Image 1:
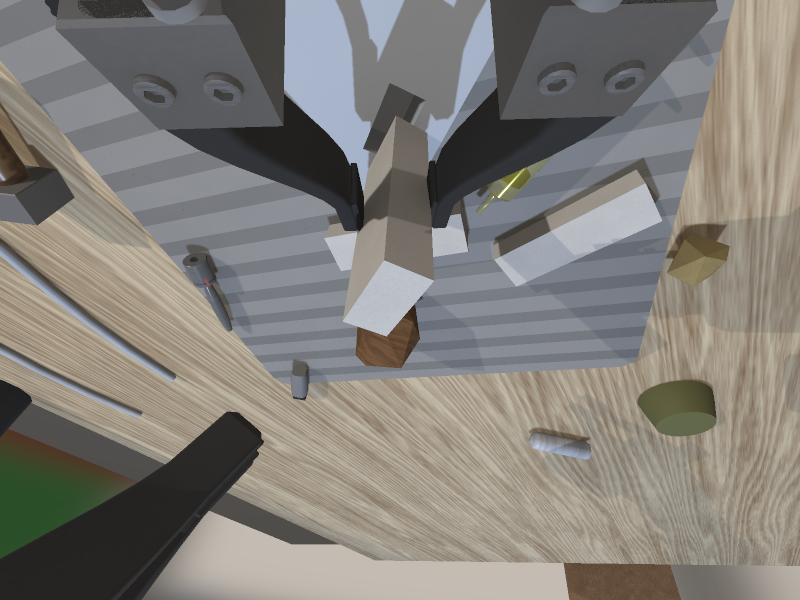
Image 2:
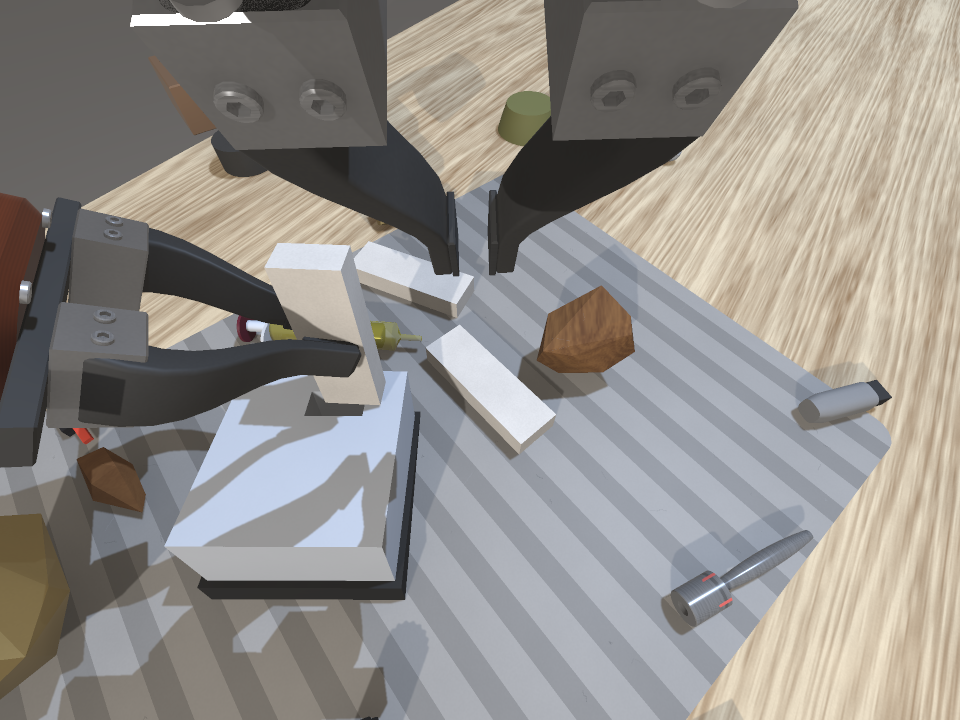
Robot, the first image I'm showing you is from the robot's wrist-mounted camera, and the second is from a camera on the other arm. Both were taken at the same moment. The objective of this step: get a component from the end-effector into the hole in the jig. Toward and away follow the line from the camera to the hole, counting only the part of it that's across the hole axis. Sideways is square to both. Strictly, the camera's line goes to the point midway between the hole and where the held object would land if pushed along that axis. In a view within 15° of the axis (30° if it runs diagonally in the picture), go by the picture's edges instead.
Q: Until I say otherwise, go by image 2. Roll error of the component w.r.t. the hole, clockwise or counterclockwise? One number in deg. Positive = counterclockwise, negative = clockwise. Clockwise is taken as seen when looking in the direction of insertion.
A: -3
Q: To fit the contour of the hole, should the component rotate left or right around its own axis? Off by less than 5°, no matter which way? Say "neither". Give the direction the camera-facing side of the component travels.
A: neither
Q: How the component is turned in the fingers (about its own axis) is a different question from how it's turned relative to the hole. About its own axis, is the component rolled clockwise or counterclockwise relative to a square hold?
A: clockwise
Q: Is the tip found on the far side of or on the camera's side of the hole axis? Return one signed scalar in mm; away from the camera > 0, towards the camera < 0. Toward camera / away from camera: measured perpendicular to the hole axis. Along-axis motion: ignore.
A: 1.0
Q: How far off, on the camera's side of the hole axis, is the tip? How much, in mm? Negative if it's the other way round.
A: -1.0
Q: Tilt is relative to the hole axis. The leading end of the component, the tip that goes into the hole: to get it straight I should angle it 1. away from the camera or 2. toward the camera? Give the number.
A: 2
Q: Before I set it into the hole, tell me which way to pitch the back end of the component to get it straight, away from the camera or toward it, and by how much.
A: Away from the camera by 3°
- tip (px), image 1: x=396, y=153
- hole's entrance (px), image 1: x=392, y=125
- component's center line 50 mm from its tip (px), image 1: x=389, y=244
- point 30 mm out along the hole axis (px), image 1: x=394, y=174
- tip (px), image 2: x=356, y=392
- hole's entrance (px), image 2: x=336, y=403
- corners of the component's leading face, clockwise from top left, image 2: x=333, y=379, x=385, y=381, x=380, y=405, x=325, y=402
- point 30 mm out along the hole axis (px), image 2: x=318, y=353
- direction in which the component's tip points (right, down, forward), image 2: [0.00, 0.63, 0.77]
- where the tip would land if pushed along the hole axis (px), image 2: x=357, y=394
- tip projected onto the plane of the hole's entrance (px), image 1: x=396, y=150
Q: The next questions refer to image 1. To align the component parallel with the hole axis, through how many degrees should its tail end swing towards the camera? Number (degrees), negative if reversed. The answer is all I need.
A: -2
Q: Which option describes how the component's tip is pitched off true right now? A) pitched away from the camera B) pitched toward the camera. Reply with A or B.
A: A
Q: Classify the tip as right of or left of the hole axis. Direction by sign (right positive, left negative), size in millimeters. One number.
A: 0.7
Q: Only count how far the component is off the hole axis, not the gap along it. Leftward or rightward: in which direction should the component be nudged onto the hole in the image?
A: Leftward
